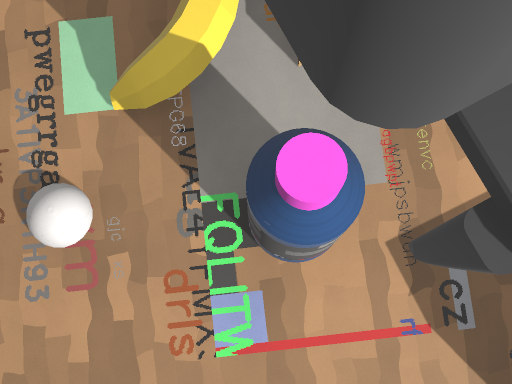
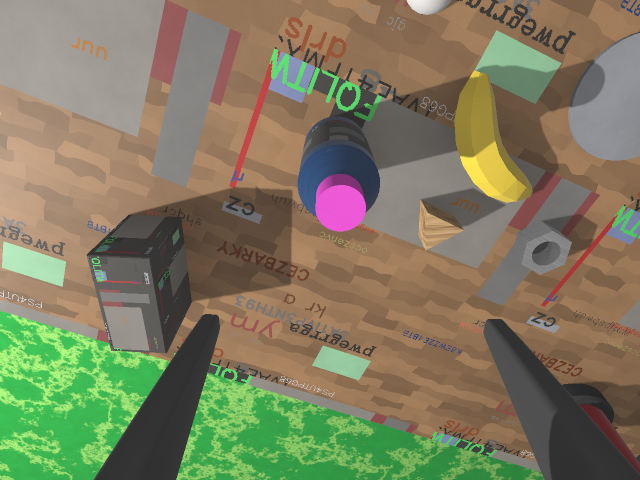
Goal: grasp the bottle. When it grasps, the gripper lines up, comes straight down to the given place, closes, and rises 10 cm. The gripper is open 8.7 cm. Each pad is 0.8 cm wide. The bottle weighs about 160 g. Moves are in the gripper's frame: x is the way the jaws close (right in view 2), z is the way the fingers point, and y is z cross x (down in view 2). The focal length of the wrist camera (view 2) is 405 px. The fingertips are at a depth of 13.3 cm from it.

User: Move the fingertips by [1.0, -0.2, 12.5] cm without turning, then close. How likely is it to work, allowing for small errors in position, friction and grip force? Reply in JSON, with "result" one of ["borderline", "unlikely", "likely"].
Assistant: {"result": "borderline"}

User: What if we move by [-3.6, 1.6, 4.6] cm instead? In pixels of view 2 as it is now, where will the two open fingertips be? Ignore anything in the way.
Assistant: [166, 282] and [360, 285]

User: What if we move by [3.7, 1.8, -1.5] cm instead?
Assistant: [329, 398] and [604, 403]

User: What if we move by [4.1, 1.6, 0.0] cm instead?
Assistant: [343, 360] and [594, 364]

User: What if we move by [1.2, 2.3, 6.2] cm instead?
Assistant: [278, 278] and [455, 281]

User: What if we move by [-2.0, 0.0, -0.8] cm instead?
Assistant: [149, 337] and [429, 342]

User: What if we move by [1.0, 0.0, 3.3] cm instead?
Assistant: [263, 269] and [481, 273]

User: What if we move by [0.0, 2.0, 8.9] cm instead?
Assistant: [261, 245] and [420, 248]
